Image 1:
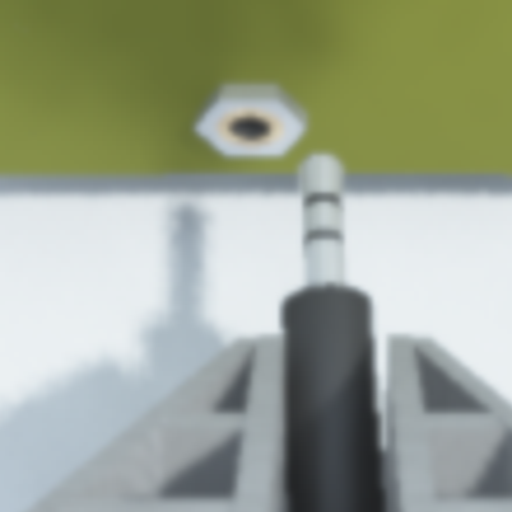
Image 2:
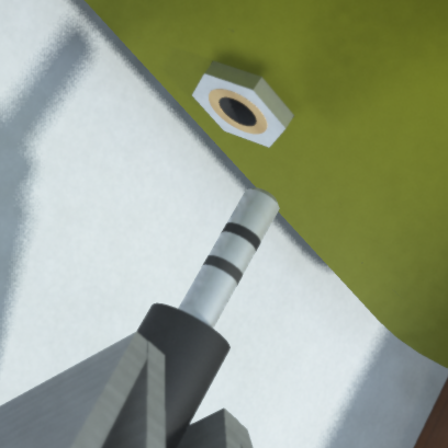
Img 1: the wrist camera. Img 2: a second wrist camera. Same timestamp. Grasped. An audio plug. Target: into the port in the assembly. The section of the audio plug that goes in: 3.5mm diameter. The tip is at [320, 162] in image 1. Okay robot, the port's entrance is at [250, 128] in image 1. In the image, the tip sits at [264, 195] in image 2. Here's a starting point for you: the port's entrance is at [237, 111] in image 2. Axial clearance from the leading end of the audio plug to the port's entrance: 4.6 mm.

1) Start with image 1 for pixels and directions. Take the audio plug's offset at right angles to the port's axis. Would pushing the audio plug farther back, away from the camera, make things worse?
No
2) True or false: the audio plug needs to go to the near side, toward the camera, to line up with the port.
False
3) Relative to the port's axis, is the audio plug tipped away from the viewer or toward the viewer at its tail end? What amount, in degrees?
1 degree toward
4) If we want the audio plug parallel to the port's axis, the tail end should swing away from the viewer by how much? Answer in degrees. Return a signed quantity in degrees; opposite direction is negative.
1
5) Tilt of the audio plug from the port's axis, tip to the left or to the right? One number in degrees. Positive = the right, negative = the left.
-2
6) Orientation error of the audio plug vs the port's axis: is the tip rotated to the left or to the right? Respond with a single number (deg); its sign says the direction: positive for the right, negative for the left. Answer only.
-2
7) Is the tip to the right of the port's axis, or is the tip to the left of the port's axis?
right
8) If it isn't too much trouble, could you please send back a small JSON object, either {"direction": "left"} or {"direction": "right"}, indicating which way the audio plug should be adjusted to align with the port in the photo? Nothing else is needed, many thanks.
{"direction": "left"}
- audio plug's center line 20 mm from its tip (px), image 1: [329, 372]
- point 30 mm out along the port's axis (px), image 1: [239, 444]
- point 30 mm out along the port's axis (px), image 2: [49, 393]
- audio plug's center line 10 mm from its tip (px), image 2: [212, 288]
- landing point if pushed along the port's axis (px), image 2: [289, 156]
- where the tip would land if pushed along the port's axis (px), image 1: [320, 117]
